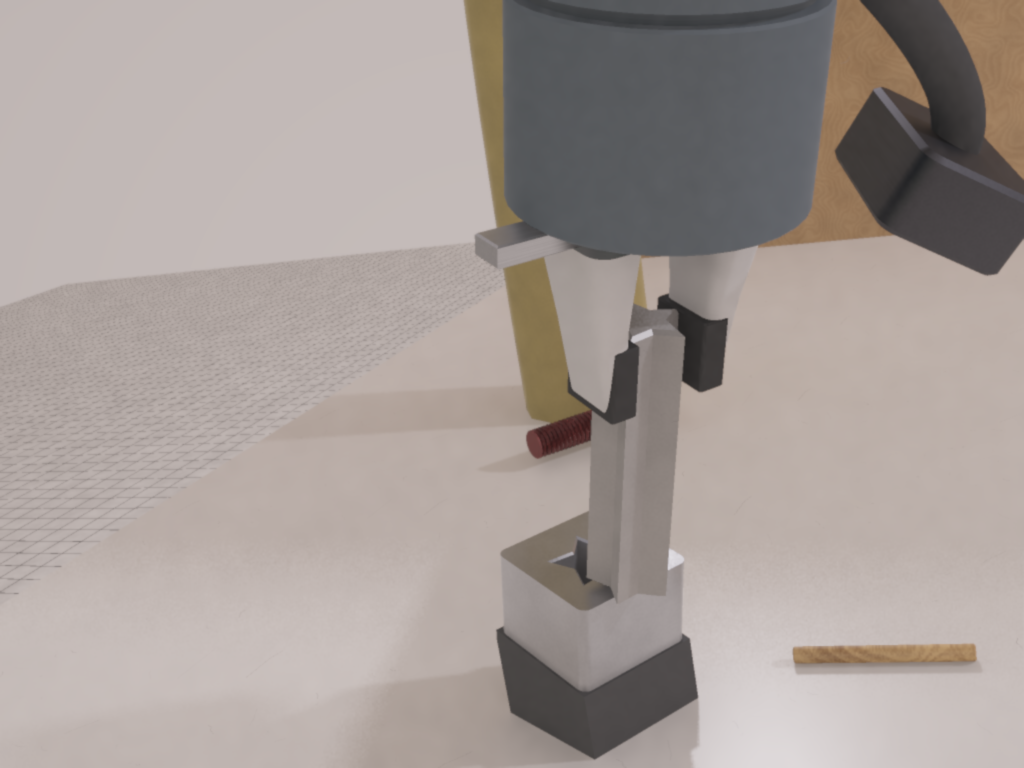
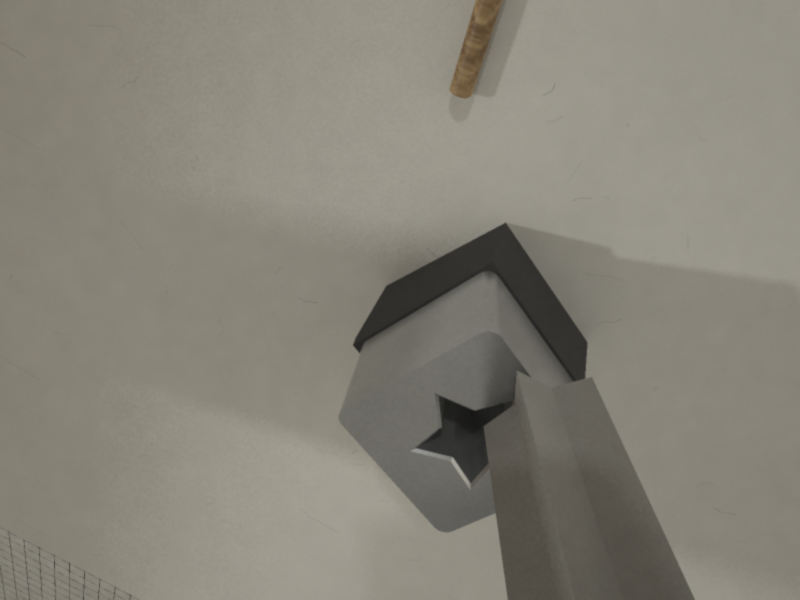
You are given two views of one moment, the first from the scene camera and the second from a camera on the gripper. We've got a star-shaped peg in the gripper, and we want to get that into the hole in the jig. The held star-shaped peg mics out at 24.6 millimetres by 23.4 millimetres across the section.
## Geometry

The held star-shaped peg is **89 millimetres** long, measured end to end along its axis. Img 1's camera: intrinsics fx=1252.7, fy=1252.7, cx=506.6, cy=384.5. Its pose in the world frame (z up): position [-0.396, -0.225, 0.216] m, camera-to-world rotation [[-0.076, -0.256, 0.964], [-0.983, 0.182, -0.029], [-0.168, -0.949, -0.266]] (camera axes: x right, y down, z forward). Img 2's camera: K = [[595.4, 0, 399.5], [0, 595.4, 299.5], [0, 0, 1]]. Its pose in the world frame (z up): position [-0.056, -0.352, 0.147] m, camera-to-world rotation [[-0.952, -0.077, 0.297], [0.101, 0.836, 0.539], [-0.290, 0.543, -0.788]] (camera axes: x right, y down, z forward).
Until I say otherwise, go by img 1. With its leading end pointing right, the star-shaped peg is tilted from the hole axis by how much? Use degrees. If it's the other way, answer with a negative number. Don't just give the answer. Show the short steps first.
Leading end at (629, 581)
50 mm back along its center line: (637, 442)
If it were straight, that would be at (630, 435)
The difference has a component of 6.6 px right
At about 3.54 px/mm, that's 6.6 / 3.54 = 1.9 mm
Its tail end leans asin(1.9 / 50) = 2° that way, so its leading end points left
=> -2
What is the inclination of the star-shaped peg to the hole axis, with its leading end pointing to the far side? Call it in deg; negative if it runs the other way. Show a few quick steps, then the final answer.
Leading end at (629, 581)
50 mm back along its center line: (637, 442)
If it were straight, that would be at (630, 435)
The difference has a component of 6.5 px to the near side
At about 1.67 px/mm, that's 6.5 / 1.67 = 3.9 mm
Its tail end leans asin(3.9 / 50) = 4° that way, so its leading end points to the far side
=> +4
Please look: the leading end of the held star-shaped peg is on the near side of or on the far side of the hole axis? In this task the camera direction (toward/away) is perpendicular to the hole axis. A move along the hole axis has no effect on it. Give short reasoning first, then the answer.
Img 1: leading end at (629, 581), hole at (594, 559)
Img 2: leading end at (543, 412), hole at (473, 439)
Let g be the gap along the axis, d the offset away from img 1's camera, and s the offset to the right in img 1
s ≈ 10.8 mm
In img 1 it looks -6.7 mm out along the axis: 0.83 g + 0.55 d - 0.01 s = -6.7
In img 2 it looks 14.7 mm across the axis (right is positive): -0.99 d + 0.13 s = 14.7
Solving: g = 1.0 mm, d = -13.4 mm
=> near side
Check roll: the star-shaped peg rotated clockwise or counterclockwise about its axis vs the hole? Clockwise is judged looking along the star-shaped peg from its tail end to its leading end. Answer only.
clockwise
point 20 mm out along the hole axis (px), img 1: (593, 504)
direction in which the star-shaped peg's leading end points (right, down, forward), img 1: [0.01, 0.86, 0.50]
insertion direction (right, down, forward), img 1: [0.04, 0.90, 0.43]
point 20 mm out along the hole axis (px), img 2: (471, 508)
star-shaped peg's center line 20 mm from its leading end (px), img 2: (563, 478)
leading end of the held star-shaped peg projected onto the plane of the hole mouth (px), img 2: (543, 410)
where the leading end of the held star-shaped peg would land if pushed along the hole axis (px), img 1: (629, 584)
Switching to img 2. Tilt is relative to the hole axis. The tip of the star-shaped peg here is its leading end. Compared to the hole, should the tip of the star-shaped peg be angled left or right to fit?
Right.
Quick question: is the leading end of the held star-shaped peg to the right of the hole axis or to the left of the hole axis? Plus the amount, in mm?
right, 15.4 mm
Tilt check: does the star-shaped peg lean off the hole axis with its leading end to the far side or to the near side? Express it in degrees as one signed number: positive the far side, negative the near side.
+1
